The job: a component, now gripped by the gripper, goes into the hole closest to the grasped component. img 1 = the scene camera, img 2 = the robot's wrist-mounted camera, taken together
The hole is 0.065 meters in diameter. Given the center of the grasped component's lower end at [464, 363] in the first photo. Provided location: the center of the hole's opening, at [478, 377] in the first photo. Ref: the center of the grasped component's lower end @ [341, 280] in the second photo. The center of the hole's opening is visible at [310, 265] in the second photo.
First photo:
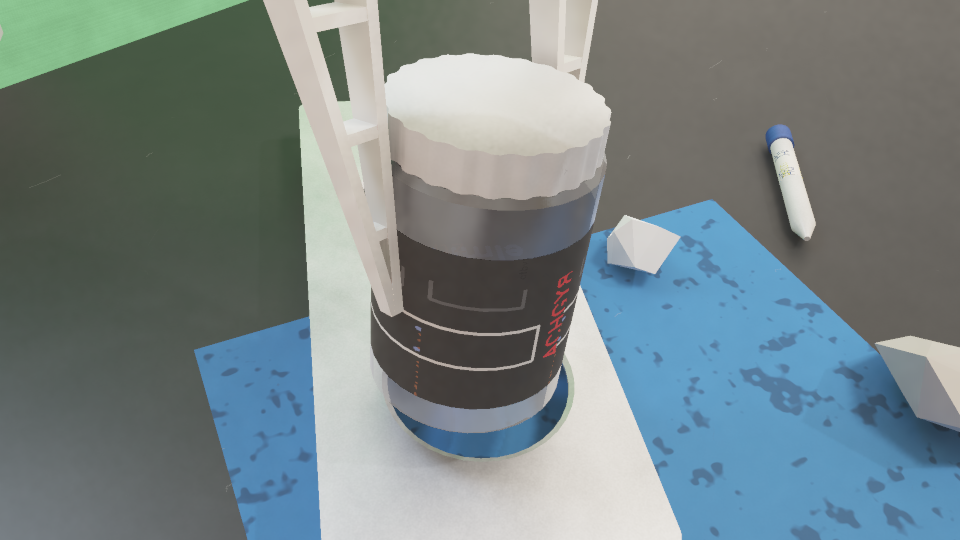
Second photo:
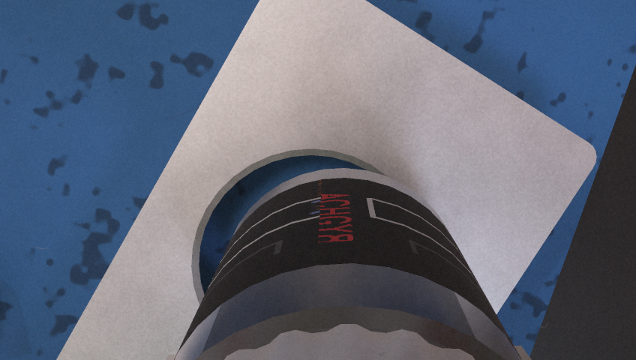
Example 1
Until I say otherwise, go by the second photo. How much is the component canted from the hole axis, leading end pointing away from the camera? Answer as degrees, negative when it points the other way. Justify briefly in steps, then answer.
If it were straight, the component would be seen about 21° from end-on
It's seen about 23° from end-on
Its tail end leans 23 - 21 = 2° away from the camera, so its leading end points towards the camera
Final answer: -2

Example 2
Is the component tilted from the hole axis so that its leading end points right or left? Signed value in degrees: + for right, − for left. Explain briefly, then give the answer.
Leading end at [341, 280]
30 mm back along its center line: [342, 332]
If it were straight, that would be at [356, 325]
The difference has a component of 15.0 px left
At about 4.41 px/mm, that's 15.0 / 4.41 = 3.4 mm
Its tail end leans asin(3.4 / 30) = 7° that way, so its leading end points right
Final answer: +7

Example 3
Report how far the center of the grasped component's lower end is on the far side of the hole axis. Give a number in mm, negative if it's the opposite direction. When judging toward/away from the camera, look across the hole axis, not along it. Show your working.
The second photo: leading end at [341, 280], hole at [310, 265]
The first photo: leading end at [464, 363], hole at [478, 377]
Let g be the gap along the axis, d the offset away from the second photo's camera, and s the offset to the right in the second photo
s ≈ 7.3 mm
In the second photo it looks 5.8 mm out along the axis: 0.32 g + 0.95 d - 0.06 s = 5.8
In the first photo it looks 4.0 mm out along the axis: 0.62 g + 0.37 d - 0.69 s = 4.0
Solving: g = 13.3 mm, d = 2.1 mm
Final answer: +2.1
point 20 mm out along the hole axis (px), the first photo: [482, 340]
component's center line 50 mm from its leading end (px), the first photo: [479, 244]
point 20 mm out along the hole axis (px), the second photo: [315, 289]
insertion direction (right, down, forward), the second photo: [-0.08, -0.18, 0.98]
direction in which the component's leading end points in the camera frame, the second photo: [0.02, -0.24, 0.97]
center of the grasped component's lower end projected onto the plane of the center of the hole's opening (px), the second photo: [335, 264]
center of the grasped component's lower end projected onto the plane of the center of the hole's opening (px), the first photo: [462, 387]
